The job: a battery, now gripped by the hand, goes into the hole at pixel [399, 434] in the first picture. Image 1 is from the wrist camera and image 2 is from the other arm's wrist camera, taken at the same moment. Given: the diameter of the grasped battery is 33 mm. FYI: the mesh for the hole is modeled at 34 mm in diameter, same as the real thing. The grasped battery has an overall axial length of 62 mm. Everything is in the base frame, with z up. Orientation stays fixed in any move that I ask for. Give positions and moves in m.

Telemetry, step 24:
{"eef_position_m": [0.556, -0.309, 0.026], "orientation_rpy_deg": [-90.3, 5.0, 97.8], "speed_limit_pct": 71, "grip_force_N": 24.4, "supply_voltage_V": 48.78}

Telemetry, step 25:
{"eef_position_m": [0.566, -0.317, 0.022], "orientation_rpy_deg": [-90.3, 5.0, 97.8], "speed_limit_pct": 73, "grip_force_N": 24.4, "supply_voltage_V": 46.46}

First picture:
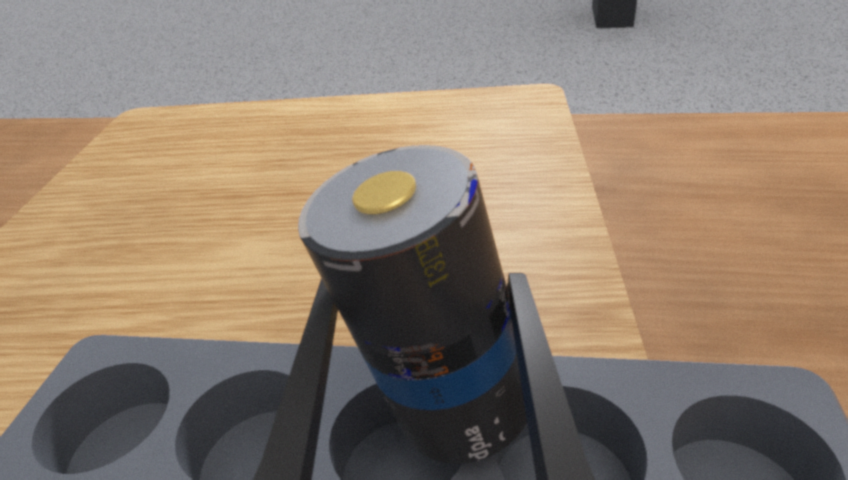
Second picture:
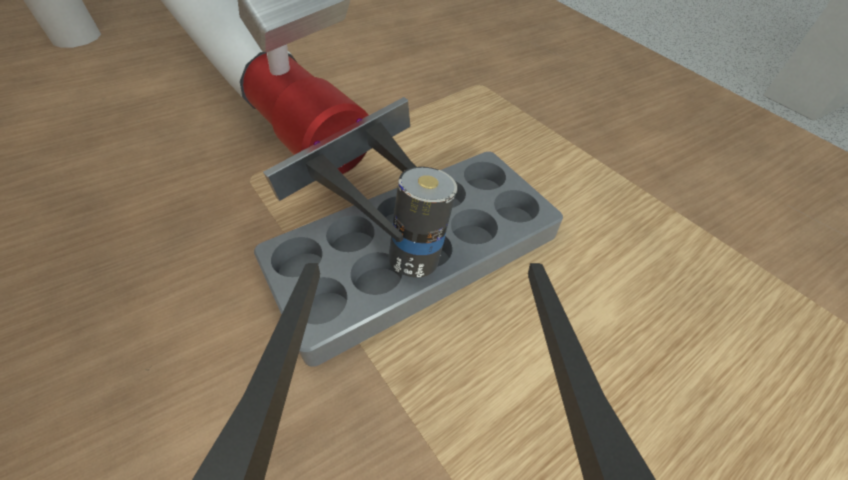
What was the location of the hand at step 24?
[0.556, -0.309, 0.026]
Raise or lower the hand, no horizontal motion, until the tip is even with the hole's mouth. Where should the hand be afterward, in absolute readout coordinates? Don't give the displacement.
[0.566, -0.317, 0.016]
